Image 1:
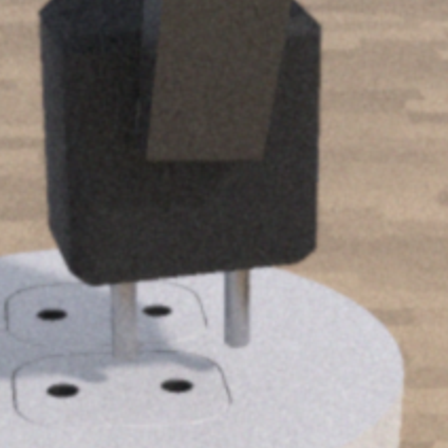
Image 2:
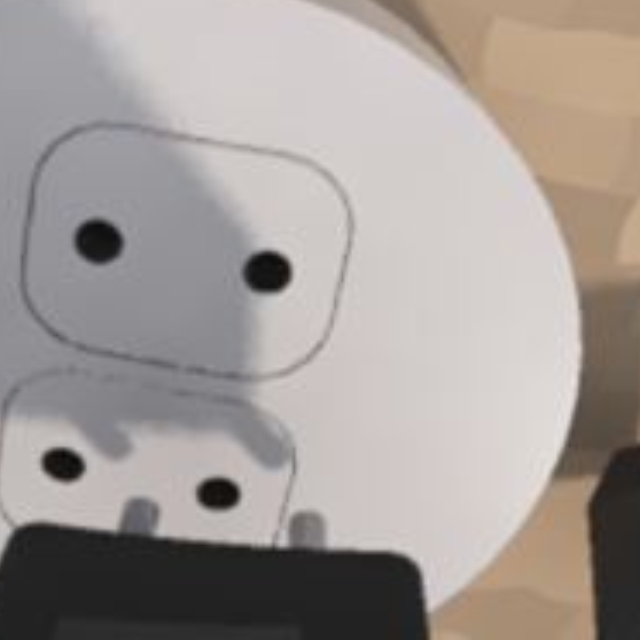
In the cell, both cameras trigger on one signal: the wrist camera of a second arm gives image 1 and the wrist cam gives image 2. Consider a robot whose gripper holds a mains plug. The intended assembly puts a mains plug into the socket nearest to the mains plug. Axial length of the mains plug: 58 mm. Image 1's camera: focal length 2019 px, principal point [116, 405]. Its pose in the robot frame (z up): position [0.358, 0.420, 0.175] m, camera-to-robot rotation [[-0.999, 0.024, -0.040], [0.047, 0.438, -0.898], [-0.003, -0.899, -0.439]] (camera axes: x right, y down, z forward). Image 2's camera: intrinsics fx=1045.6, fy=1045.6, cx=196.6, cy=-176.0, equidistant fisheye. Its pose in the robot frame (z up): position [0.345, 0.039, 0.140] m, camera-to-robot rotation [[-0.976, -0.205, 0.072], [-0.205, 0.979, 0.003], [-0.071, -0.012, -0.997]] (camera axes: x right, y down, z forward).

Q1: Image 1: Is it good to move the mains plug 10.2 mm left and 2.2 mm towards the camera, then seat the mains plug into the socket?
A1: Not yet. Twist the mains plug 7° clockwise, as seen from its back end. Then make that move, and push it straight in.
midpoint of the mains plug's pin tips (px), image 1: [181, 350]
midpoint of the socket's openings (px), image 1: [120, 388]
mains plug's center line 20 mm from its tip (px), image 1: [180, 238]
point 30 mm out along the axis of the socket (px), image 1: [119, 217]
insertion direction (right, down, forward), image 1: [0.00, 0.90, 0.44]
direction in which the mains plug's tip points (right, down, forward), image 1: [0.03, 0.88, 0.47]
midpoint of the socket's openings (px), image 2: [140, 480]
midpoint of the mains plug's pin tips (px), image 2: [224, 516]
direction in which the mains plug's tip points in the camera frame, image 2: [0.10, -0.02, 0.99]
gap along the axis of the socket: 5.9 mm
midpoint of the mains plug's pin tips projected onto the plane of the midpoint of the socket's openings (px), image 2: [226, 488]
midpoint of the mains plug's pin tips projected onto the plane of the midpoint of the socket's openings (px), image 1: [181, 382]
